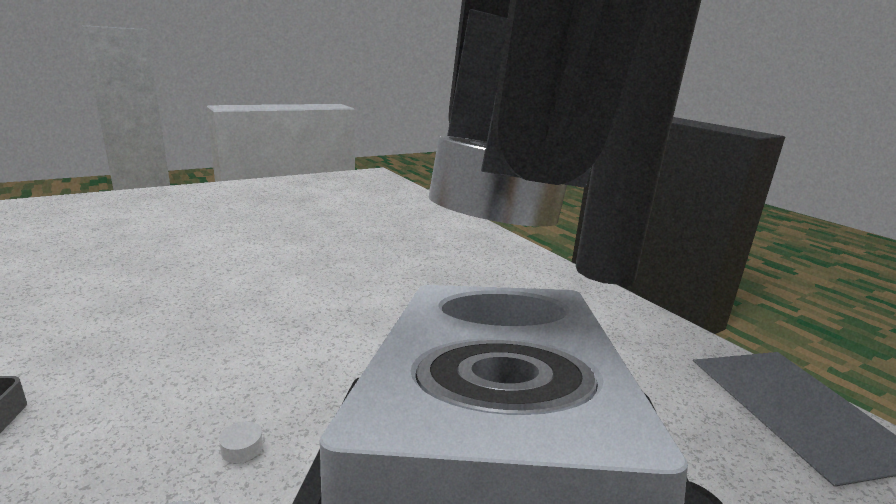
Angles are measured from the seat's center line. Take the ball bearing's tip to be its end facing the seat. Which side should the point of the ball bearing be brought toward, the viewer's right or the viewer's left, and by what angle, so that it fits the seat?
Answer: The viewer's right, 10°
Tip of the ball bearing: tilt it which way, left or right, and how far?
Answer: 10° to the right
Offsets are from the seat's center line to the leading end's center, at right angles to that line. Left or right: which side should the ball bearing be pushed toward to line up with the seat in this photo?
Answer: right
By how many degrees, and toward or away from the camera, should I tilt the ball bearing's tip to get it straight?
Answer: 5 degrees, toward the camera.
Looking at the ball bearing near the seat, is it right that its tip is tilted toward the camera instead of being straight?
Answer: No
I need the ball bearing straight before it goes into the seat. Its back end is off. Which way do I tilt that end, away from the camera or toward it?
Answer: Away from the camera.
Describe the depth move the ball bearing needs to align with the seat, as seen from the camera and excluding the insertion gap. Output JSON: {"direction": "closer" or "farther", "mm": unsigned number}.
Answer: {"direction": "farther", "mm": 5.3}
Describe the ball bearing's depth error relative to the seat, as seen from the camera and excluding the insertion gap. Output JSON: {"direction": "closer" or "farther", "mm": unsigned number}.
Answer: {"direction": "closer", "mm": 5.3}
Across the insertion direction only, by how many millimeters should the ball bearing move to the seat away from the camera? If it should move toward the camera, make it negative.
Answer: +5.3 mm
